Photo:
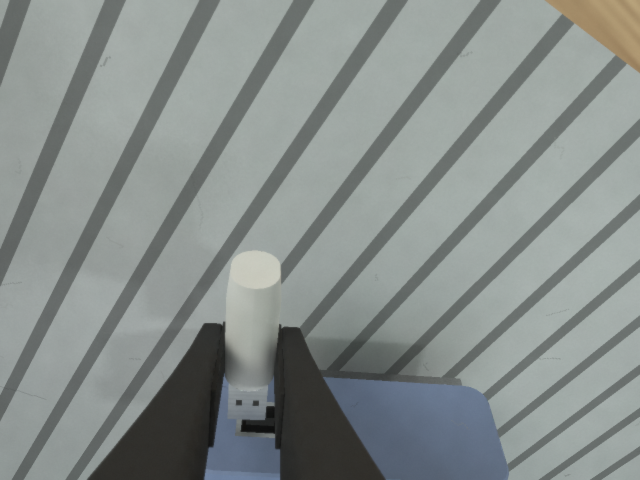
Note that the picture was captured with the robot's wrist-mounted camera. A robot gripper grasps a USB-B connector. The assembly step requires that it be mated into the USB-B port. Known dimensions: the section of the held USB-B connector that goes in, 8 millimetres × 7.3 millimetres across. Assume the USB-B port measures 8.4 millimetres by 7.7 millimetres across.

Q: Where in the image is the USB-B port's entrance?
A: (260, 419)
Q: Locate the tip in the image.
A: (247, 406)
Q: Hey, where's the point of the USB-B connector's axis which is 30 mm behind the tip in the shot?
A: (253, 304)
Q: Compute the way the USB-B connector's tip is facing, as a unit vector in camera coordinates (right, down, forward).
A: [-0.11, 0.81, 0.58]
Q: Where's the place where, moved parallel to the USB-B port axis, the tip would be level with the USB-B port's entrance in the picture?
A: (246, 424)
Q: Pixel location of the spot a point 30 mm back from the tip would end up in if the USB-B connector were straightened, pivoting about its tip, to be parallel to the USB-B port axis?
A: (253, 303)
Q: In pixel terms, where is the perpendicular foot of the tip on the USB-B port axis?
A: (261, 400)
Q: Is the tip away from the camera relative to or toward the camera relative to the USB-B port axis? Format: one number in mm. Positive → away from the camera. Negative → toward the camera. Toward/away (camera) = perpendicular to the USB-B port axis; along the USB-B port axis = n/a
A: -1.8
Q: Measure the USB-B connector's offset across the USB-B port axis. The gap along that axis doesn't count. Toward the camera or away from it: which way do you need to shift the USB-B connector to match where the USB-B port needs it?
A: Away
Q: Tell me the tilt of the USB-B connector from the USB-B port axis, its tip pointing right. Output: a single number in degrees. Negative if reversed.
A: -0.1
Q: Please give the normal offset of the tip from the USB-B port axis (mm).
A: 3.6 mm
